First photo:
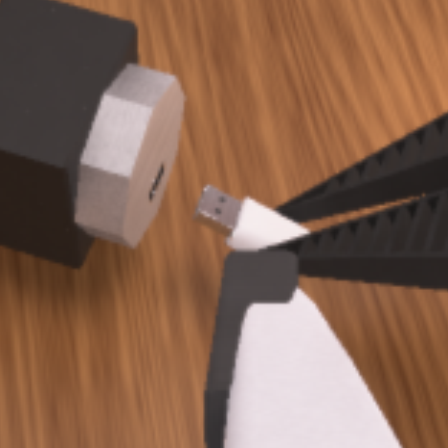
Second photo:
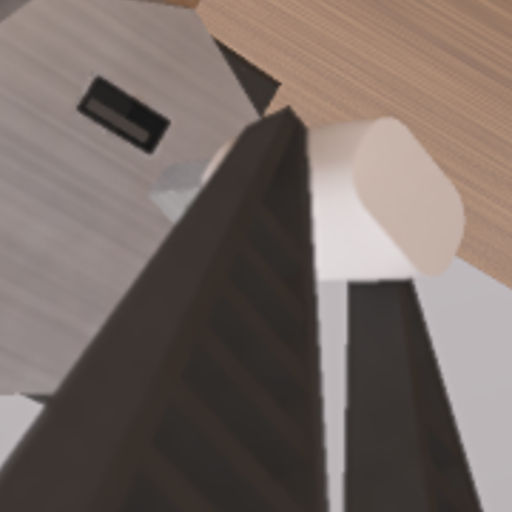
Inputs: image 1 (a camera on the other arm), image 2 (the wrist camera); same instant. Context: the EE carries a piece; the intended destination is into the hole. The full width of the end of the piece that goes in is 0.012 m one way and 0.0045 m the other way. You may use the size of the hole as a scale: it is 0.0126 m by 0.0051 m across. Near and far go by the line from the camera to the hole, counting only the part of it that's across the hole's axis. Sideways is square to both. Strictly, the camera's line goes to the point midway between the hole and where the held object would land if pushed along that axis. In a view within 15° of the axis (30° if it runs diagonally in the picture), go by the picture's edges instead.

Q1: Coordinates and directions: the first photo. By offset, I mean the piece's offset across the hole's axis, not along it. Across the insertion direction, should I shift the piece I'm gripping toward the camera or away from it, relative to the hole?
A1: I should shift it away from the camera.

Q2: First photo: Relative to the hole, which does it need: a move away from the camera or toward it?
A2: away

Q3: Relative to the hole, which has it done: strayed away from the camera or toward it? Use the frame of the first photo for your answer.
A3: toward

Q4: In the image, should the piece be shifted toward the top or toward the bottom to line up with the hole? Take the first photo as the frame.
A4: Toward the top

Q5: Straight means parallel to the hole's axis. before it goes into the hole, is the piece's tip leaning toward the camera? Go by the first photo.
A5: yes

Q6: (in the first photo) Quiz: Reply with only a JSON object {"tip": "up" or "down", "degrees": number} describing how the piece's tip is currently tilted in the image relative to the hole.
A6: {"tip": "up", "degrees": 11}
